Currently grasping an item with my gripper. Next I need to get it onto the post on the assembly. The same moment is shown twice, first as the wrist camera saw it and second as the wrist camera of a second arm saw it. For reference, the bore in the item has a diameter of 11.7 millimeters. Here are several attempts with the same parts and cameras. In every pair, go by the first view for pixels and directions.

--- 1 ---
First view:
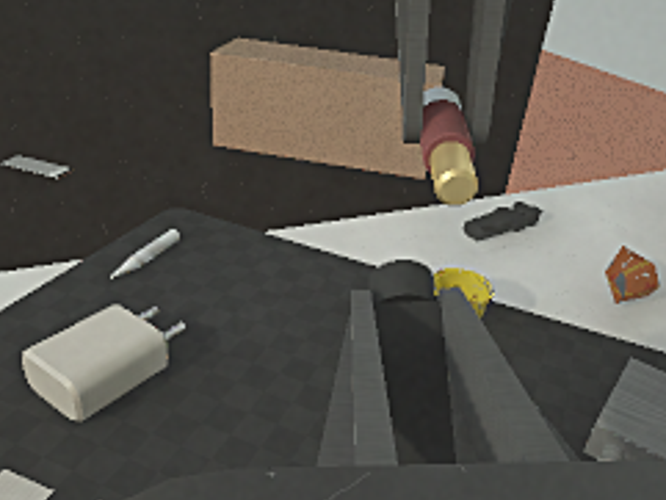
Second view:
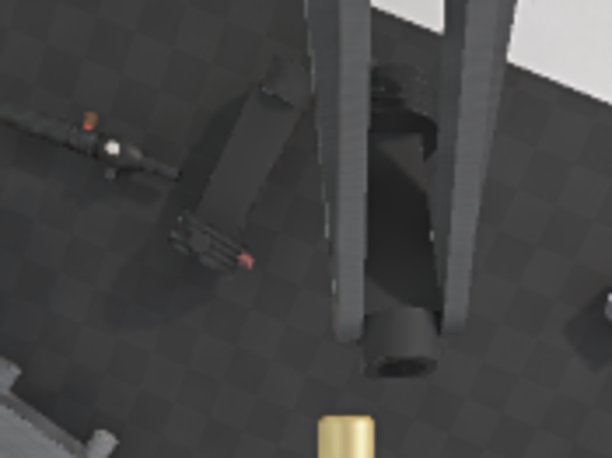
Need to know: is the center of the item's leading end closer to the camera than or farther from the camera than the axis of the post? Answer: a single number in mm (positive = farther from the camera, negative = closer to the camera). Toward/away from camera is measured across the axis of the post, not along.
18.2
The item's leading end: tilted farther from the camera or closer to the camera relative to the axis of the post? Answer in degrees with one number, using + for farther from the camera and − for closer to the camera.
-15
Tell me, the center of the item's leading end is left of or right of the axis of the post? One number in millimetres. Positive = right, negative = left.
-18.5
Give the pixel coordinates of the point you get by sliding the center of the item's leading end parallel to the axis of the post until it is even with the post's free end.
(398, 254)
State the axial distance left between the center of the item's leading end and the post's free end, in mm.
10.7 mm

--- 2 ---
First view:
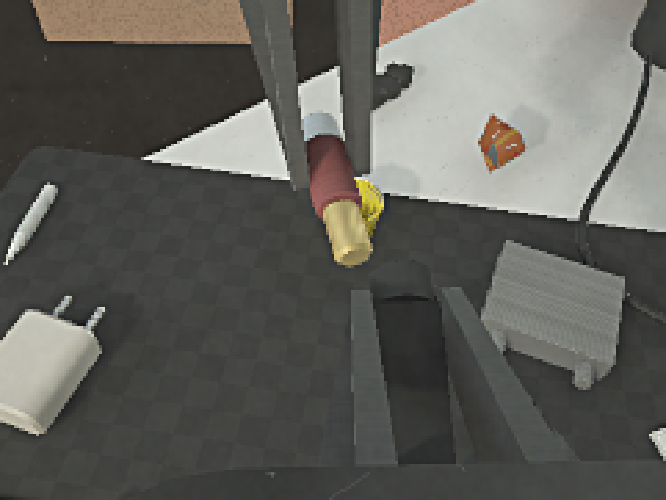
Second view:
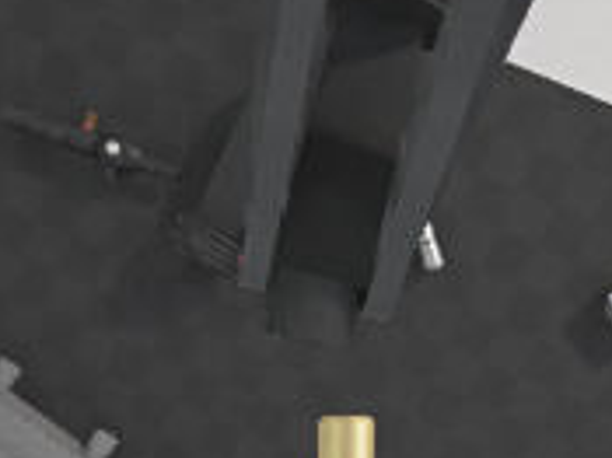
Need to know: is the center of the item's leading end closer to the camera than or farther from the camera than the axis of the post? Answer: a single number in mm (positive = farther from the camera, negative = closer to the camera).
-5.9
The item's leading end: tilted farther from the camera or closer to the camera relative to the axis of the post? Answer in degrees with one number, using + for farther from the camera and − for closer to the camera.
9
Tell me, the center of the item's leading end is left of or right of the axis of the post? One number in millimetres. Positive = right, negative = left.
10.4
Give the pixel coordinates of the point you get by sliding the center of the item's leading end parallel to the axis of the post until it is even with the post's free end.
(386, 236)
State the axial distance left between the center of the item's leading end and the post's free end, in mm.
14.0 mm

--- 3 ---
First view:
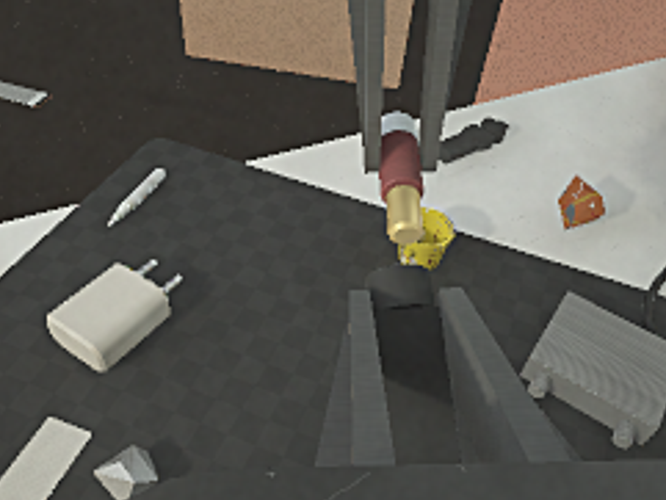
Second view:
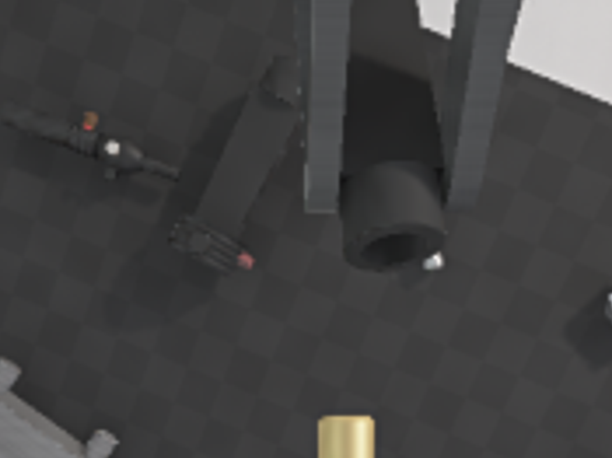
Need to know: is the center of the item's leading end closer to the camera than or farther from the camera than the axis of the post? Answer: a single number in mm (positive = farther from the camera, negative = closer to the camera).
-18.5
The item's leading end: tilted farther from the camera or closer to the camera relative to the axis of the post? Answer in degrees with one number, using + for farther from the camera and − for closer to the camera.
-15
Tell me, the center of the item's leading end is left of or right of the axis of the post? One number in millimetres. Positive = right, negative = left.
-3.9
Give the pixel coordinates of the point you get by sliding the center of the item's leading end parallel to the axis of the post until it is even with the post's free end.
(390, 198)
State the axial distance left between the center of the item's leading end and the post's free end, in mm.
28.6 mm

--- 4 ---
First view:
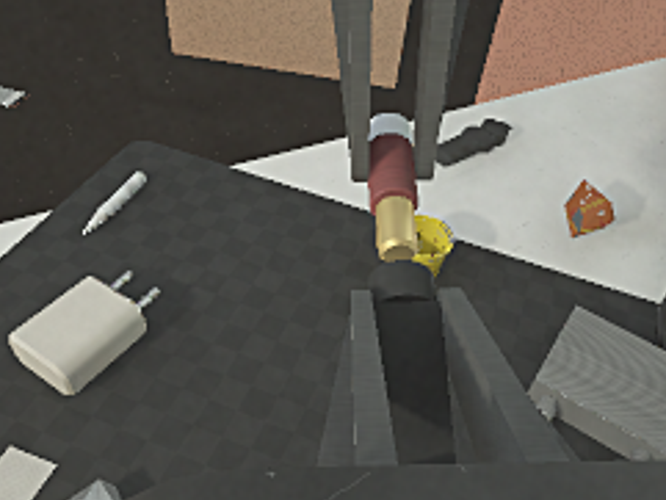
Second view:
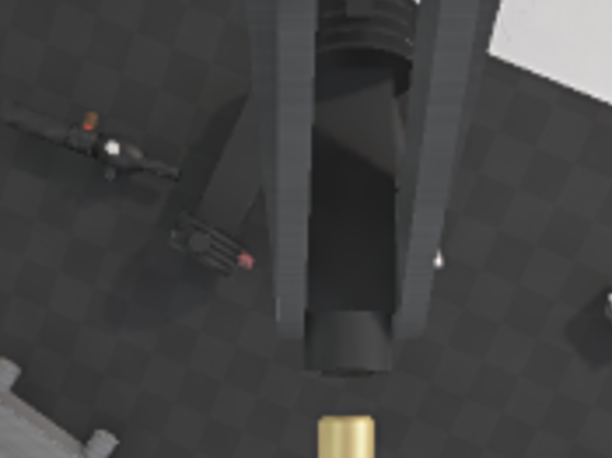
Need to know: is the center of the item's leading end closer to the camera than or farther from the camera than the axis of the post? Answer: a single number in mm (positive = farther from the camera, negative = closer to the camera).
0.0
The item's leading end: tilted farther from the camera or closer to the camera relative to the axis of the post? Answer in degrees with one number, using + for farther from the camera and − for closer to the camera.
0
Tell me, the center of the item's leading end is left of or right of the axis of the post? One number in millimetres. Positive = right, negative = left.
0.0
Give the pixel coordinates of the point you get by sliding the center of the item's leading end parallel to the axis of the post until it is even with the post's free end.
(398, 254)
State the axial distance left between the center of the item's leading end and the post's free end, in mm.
8.3 mm

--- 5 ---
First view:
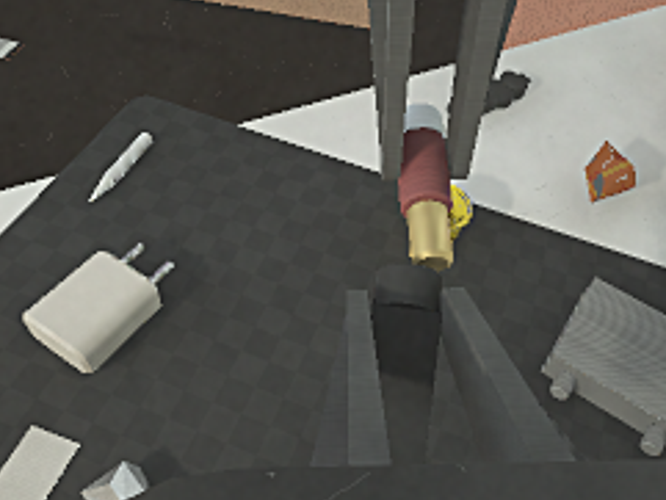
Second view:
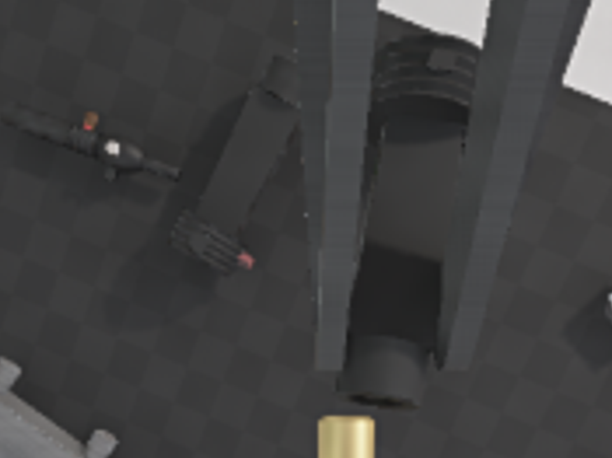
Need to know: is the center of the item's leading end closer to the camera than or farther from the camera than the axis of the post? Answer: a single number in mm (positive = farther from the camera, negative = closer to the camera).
0.3
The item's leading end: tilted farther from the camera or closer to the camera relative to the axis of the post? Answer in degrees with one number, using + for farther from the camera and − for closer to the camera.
-5
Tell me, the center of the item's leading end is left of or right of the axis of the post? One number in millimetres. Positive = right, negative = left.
-6.4
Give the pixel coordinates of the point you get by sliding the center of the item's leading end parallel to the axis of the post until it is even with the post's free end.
(409, 267)
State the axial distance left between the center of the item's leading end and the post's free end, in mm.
2.8 mm
